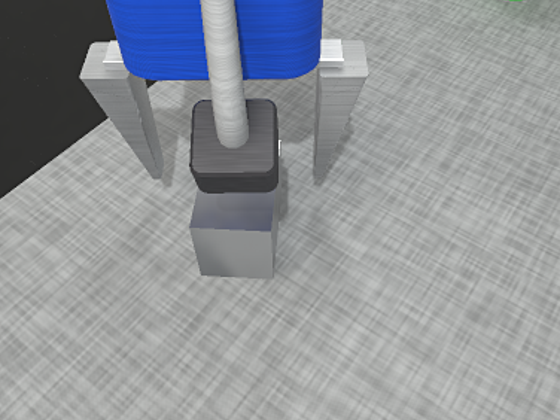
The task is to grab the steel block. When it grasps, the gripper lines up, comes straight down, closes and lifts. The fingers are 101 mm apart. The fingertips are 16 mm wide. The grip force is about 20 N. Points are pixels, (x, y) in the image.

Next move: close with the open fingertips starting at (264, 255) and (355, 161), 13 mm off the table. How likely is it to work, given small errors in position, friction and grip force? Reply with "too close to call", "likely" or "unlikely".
unlikely
